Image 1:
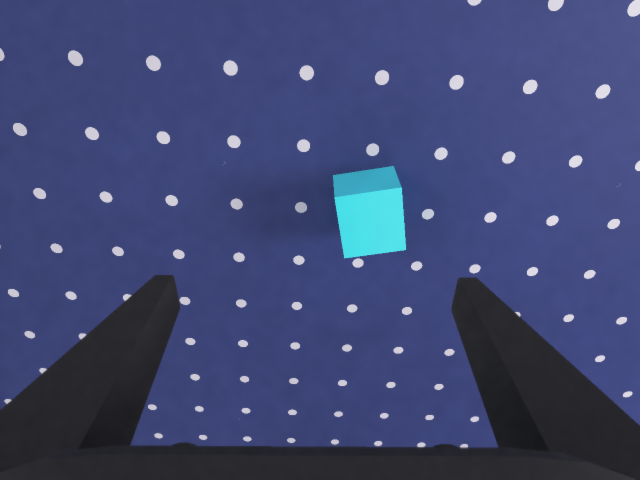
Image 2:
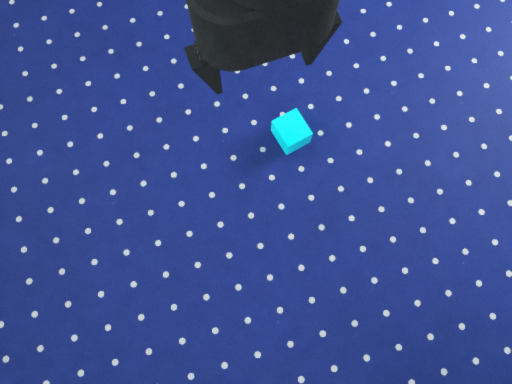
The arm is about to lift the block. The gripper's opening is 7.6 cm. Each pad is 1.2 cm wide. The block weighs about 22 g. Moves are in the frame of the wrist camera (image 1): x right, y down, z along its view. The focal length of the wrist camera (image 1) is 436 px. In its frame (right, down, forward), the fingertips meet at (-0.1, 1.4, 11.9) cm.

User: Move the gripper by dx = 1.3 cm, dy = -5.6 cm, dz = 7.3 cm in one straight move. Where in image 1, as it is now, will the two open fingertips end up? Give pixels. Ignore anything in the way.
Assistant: (260, 144) and (432, 146)

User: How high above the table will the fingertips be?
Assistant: 1.3 cm

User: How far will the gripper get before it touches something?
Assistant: All the way
